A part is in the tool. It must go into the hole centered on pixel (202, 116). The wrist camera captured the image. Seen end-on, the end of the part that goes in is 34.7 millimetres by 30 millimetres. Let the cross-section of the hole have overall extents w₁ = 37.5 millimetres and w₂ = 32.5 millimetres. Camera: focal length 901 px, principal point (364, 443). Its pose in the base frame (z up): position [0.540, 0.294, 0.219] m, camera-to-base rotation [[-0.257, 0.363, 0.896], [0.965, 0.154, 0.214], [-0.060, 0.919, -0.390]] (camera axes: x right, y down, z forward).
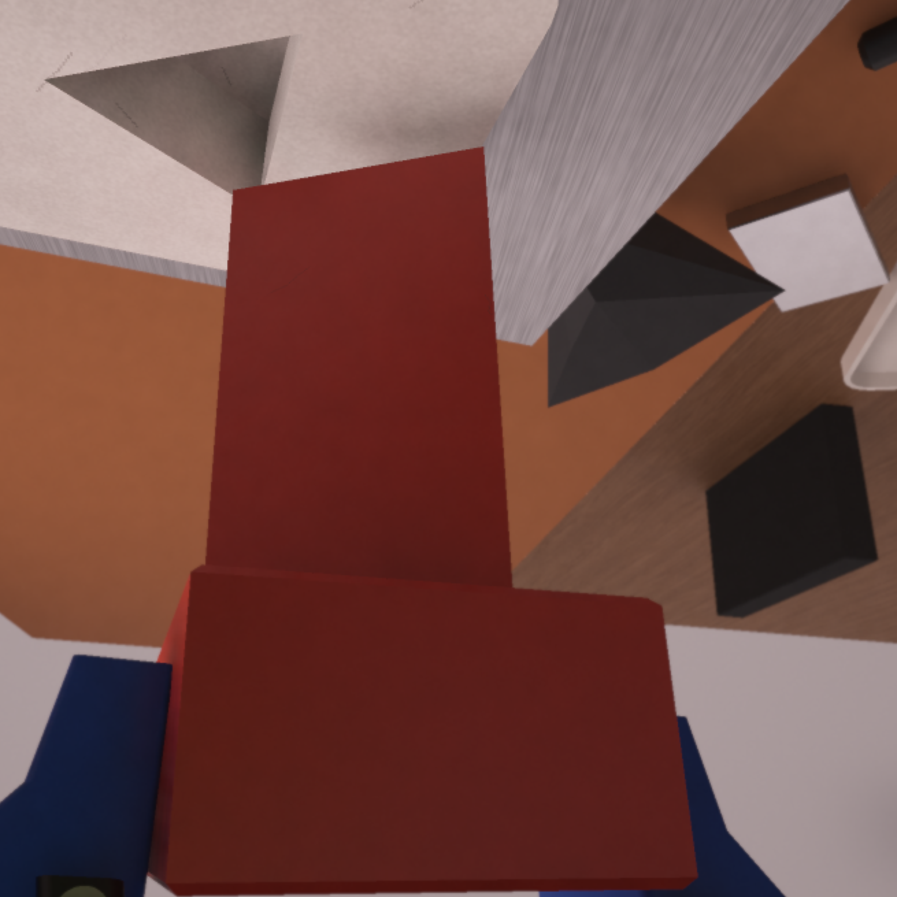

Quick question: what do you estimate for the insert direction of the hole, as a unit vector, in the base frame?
[0.00, 0.00, -1.00]

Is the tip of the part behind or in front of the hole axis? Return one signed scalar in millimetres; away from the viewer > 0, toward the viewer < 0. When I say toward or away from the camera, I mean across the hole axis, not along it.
+2.5

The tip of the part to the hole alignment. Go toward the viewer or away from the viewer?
toward

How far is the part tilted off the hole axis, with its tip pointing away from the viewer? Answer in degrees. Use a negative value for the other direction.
+1.0

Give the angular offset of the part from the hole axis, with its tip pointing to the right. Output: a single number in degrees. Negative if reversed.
-3.2

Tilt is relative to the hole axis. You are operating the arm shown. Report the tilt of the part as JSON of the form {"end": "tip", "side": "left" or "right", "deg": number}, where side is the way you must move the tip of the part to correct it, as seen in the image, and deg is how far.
{"end": "tip", "side": "right", "deg": 3.2}

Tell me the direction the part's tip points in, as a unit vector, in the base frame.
[0.02, -0.05, -1.00]

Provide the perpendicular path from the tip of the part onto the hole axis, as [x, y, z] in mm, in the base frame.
[0.2, -25.7, 0.0]

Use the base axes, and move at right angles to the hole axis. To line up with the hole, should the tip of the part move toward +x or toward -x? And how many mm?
0.2 mm +x
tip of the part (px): (372, 214)
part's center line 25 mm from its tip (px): (372, 369)
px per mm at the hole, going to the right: 7.2
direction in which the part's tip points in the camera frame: [0.00, -0.92, 0.40]
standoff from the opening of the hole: 10.7 mm
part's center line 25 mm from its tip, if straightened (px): (361, 369)
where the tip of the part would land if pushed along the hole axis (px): (376, 155)
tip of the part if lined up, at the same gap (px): (192, 176)
